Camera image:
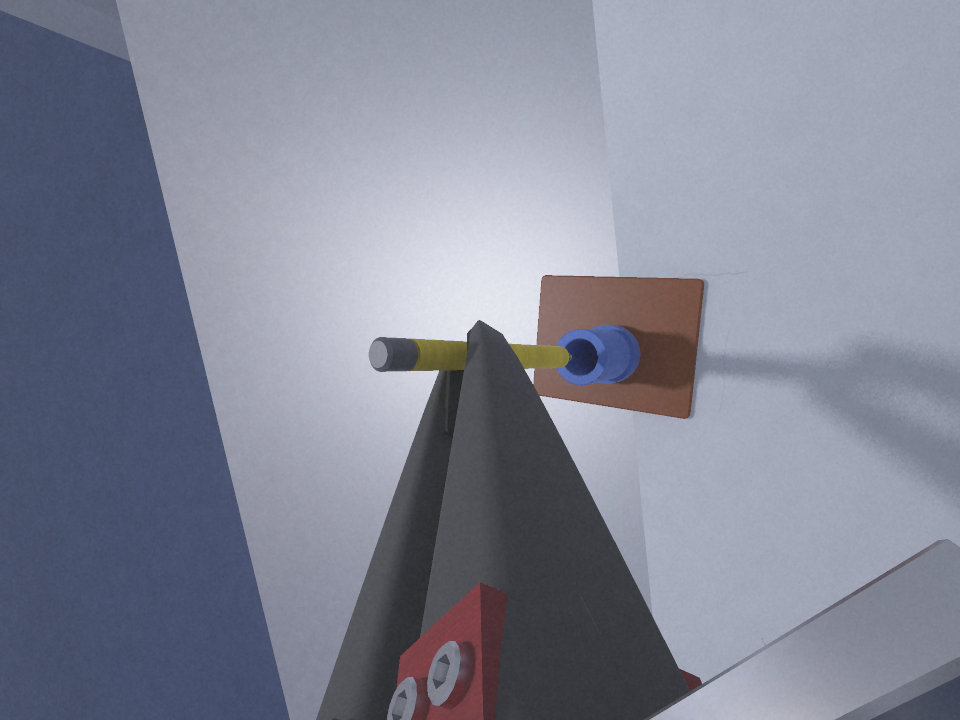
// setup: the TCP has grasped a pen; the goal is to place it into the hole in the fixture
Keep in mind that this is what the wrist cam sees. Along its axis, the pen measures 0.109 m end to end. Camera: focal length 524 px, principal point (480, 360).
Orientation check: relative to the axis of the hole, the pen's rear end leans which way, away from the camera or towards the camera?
Away

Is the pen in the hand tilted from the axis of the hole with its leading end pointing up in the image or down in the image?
Down

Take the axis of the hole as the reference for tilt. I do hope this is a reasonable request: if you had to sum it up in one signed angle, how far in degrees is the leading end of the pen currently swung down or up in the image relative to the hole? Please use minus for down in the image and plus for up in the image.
-3°

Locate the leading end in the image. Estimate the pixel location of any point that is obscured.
(572, 357)

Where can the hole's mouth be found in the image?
(579, 357)

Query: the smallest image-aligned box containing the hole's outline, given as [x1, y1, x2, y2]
[562, 338, 597, 375]

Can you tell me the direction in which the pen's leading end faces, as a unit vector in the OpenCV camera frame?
[0.59, 0.00, 0.81]

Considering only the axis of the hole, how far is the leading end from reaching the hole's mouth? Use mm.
7.4 mm

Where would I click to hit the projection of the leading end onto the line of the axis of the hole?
(573, 357)

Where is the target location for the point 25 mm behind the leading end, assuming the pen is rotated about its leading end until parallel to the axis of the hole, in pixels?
(546, 360)

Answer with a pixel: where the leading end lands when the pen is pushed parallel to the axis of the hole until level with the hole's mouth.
(579, 356)

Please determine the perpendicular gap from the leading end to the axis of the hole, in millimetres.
0.4
